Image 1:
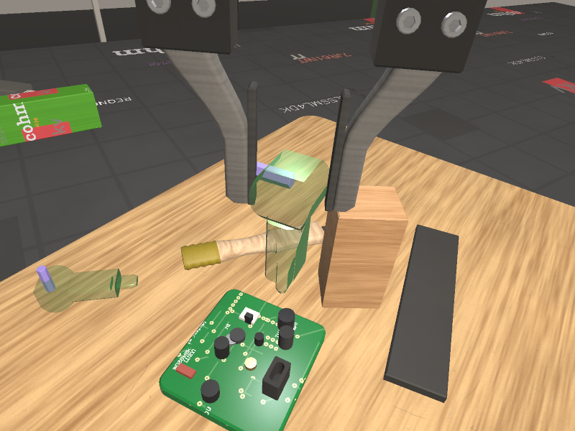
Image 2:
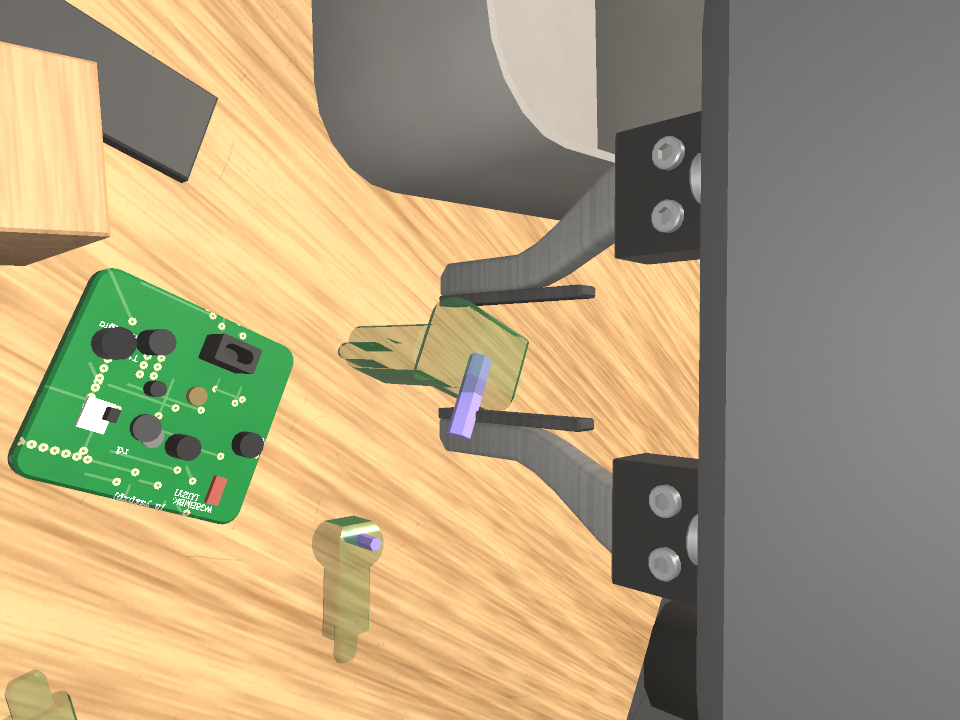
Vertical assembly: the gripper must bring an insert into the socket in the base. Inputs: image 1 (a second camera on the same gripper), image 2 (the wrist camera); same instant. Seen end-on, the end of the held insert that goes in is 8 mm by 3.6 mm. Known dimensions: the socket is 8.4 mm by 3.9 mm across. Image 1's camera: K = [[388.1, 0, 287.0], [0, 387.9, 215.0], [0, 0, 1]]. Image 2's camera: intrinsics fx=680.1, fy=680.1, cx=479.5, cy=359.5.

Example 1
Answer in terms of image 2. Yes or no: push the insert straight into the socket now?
Yes. It's lined up and straight, so slide it straight in.
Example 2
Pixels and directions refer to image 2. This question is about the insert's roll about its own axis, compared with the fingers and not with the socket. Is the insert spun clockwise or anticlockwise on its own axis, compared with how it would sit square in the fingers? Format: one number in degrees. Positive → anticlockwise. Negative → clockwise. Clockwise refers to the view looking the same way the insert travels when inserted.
-22
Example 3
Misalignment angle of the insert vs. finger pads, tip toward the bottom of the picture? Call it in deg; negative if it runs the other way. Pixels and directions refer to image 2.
0
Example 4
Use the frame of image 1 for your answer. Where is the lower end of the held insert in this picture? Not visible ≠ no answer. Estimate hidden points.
(284,286)
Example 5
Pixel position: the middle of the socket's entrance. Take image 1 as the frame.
(276,371)
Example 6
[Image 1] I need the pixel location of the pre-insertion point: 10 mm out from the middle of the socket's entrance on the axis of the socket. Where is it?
(278,357)
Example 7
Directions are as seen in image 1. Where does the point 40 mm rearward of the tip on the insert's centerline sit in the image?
(292,177)
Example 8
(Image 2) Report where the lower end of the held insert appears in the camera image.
(349,354)
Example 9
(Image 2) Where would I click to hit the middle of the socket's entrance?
(239,354)
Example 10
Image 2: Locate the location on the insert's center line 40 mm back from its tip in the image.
(485,357)
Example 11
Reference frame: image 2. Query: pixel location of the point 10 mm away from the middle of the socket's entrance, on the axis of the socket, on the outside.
(257,354)
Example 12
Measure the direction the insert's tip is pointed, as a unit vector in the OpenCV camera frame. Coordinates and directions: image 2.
[-0.72, -0.01, 0.70]
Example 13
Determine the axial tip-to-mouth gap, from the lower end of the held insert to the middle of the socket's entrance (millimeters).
49.4 mm
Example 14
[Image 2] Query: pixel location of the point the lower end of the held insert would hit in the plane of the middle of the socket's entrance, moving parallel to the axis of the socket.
(238,354)
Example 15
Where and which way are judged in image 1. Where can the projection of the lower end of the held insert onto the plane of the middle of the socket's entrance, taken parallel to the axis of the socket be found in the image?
(277,371)
